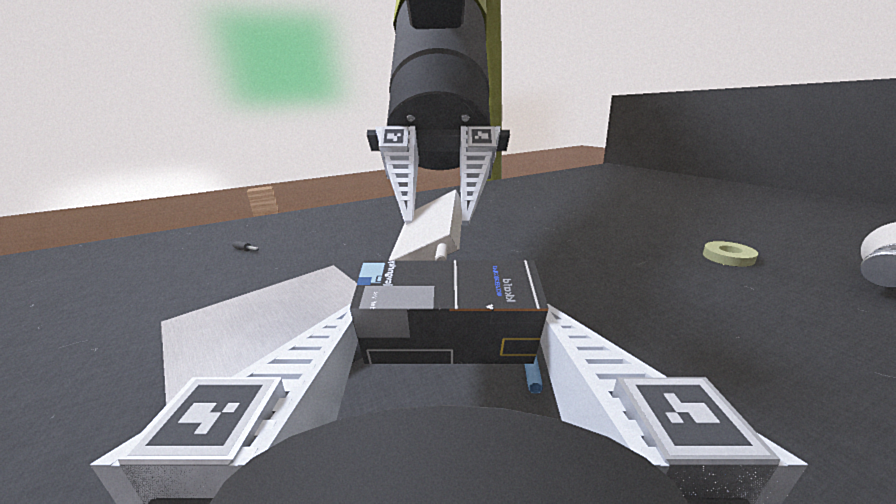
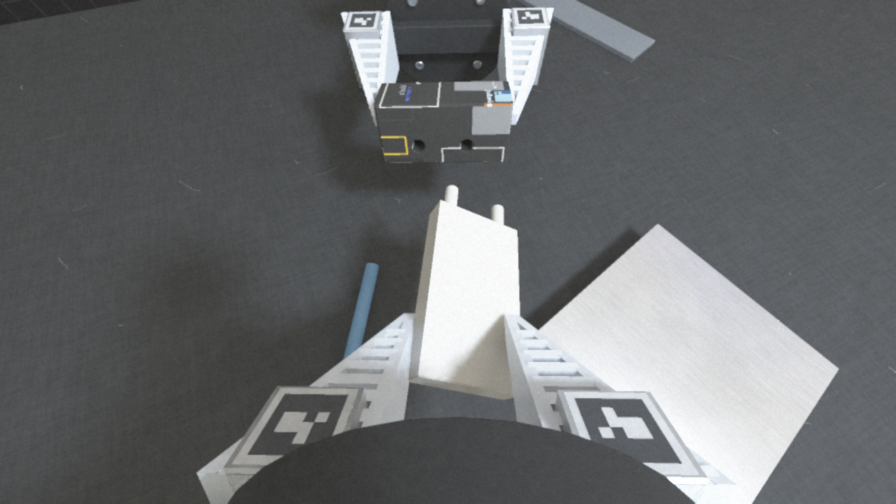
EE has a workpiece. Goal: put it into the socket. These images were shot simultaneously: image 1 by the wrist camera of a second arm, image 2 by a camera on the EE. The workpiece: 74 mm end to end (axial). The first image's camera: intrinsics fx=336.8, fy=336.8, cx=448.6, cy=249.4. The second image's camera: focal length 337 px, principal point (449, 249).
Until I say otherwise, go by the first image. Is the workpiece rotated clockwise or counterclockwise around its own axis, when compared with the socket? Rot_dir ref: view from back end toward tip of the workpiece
clockwise

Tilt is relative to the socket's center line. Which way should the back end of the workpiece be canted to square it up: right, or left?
It should be canted left.

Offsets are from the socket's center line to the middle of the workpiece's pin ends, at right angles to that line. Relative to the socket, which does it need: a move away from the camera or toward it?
toward

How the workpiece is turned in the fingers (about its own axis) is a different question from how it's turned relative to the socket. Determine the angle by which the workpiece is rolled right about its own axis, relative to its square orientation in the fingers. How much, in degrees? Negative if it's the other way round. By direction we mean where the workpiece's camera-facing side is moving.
-28

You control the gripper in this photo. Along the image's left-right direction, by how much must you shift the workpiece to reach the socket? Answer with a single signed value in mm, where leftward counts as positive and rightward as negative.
-13 mm

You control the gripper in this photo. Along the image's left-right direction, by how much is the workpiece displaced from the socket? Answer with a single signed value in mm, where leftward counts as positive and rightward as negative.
+13 mm

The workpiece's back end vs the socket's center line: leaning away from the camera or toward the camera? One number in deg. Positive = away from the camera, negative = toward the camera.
9

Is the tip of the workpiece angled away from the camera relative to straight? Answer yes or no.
no
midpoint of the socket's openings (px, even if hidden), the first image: (451, 297)
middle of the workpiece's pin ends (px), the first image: (419, 269)
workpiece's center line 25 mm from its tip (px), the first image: (426, 243)
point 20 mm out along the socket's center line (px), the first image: (451, 262)
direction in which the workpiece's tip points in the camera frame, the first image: [-0.07, 0.49, -0.87]
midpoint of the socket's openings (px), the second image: (442, 146)
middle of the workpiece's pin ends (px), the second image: (475, 198)
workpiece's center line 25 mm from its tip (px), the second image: (472, 249)
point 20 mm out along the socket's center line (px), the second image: (440, 172)
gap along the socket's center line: 25 mm
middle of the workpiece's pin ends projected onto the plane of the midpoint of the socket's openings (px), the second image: (473, 163)
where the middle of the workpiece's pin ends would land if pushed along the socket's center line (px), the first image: (414, 313)

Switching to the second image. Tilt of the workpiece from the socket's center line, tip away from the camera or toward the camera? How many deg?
9 degrees toward

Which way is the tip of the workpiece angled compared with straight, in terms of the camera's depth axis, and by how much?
Toward the camera, 9°
